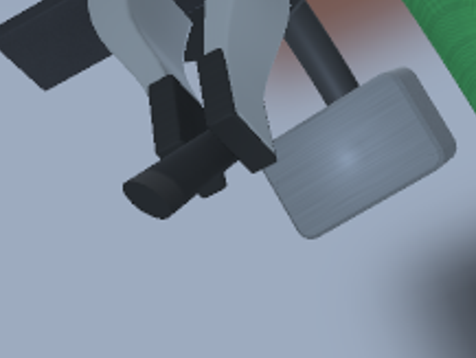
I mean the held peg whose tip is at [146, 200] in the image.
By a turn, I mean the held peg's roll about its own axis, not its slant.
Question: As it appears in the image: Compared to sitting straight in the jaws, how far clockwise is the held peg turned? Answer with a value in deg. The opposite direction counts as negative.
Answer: -29.4

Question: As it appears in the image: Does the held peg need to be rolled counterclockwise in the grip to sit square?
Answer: No

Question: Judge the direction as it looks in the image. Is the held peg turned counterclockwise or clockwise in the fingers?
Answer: Counterclockwise
